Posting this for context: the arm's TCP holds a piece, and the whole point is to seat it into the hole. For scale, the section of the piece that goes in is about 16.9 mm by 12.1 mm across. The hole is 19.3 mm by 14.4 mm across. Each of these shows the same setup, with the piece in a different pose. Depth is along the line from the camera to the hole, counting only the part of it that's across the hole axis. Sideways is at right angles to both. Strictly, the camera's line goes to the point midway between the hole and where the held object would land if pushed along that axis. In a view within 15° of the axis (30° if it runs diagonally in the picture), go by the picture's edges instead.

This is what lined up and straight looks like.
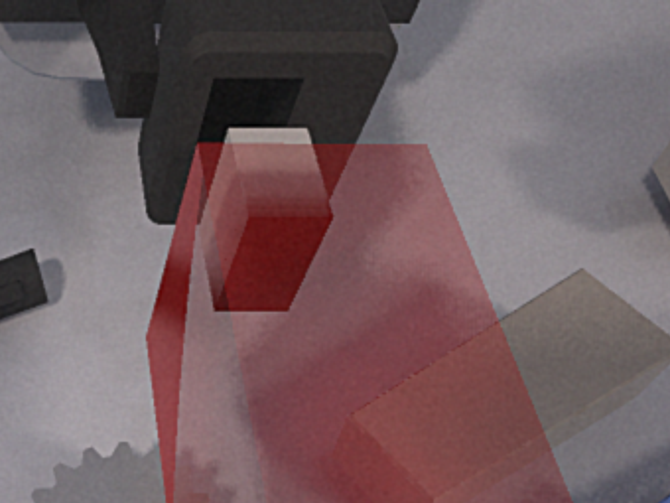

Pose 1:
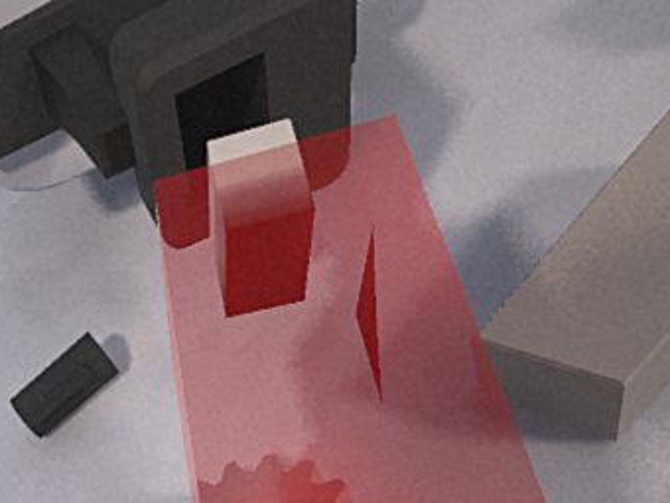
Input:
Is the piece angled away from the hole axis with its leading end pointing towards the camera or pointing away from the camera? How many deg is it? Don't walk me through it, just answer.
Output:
3 deg towards

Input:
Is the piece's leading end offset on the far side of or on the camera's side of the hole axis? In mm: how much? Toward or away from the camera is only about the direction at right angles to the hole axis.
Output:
2.9 mm to the far side
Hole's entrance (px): (225, 135)
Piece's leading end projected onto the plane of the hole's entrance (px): (228, 154)

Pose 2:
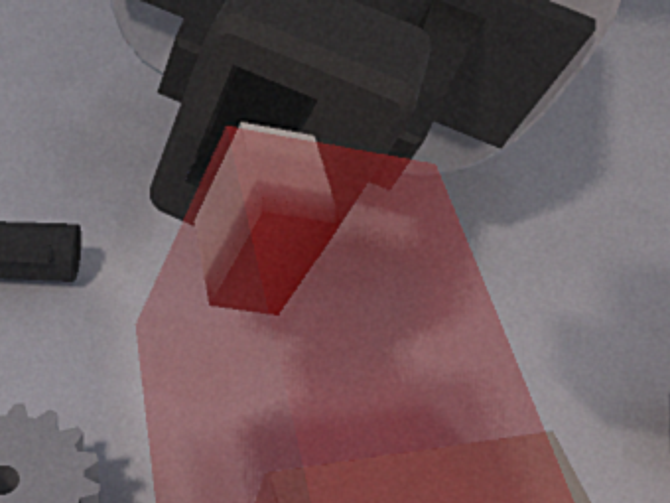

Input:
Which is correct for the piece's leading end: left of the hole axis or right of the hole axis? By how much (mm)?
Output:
2.9 mm right

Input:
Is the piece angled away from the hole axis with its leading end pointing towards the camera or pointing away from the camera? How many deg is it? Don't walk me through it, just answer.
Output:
1 deg towards

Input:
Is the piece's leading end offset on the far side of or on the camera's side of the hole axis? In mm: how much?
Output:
0.9 mm to the far side
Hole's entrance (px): (246, 143)
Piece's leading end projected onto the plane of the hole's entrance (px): (260, 155)

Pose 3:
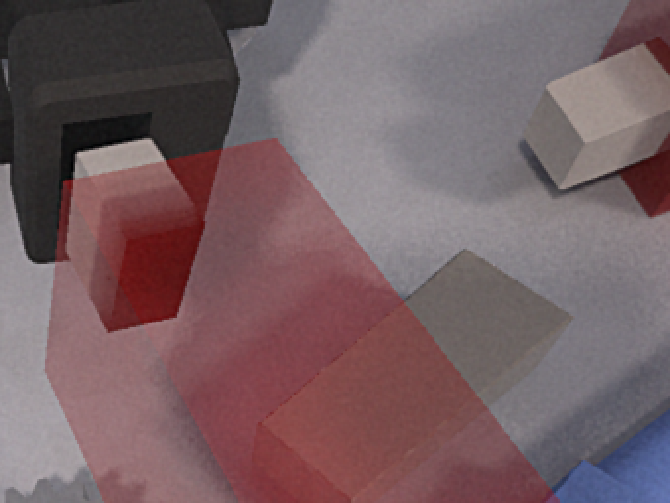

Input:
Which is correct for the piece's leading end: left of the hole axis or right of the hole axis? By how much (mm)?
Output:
0.5 mm left

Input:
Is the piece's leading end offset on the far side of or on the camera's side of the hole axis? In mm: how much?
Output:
2.2 mm to the camera's side
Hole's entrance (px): (101, 176)
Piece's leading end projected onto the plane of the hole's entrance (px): (95, 166)

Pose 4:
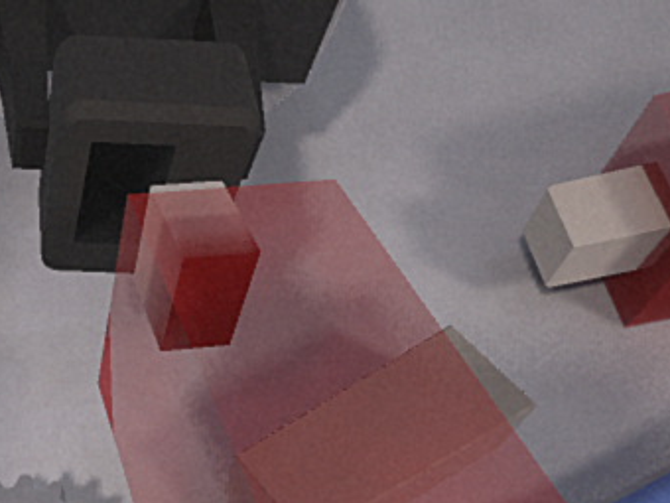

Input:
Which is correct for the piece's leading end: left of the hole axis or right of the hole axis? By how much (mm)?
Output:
8.1 mm right

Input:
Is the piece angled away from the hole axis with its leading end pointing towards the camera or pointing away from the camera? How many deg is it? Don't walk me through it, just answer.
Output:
4 deg away

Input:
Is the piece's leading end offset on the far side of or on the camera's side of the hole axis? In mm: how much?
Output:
3.0 mm to the far side
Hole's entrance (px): (121, 197)
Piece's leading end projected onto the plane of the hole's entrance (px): (169, 199)

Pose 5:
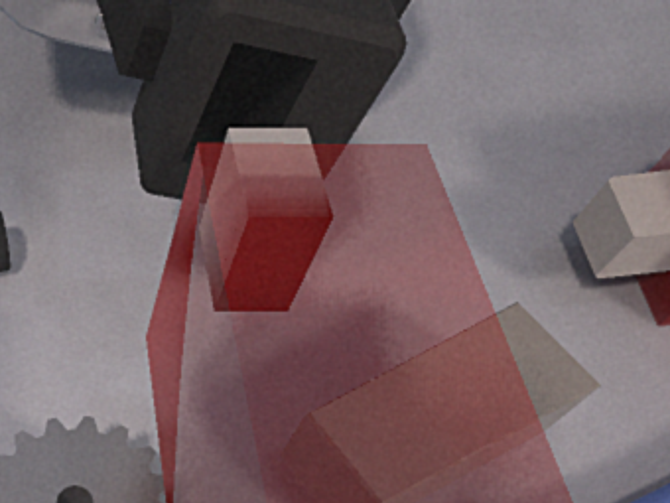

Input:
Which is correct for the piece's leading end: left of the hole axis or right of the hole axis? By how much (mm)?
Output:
1.7 mm left

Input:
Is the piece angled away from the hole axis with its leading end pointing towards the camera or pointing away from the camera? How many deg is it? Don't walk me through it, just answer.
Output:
0 deg

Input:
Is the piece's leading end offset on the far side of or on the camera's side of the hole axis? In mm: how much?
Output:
2.2 mm to the far side
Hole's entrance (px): (245, 114)
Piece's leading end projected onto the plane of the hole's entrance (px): (237, 131)

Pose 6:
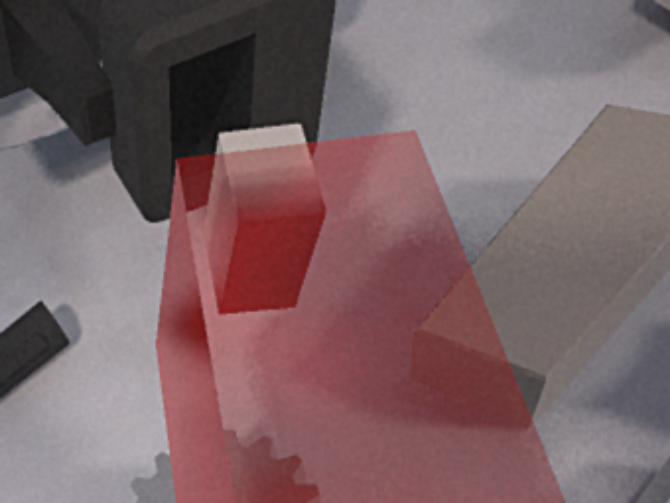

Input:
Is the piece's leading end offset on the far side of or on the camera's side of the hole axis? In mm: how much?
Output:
2.8 mm to the far side
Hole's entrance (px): (211, 113)
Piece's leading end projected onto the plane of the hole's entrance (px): (211, 133)

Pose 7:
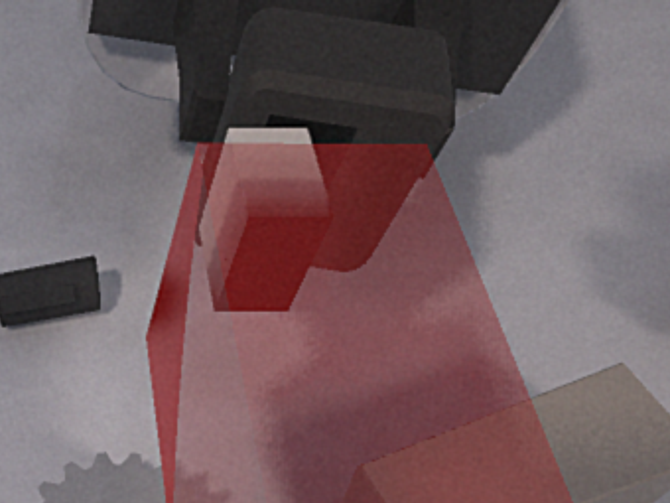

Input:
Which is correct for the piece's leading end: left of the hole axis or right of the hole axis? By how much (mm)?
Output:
6.5 mm left

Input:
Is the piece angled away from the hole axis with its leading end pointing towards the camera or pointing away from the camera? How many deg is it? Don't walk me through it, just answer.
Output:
4 deg towards

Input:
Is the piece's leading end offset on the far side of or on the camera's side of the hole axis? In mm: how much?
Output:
7.2 mm to the camera's side
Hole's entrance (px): (289, 177)
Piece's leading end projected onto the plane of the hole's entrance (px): (251, 143)
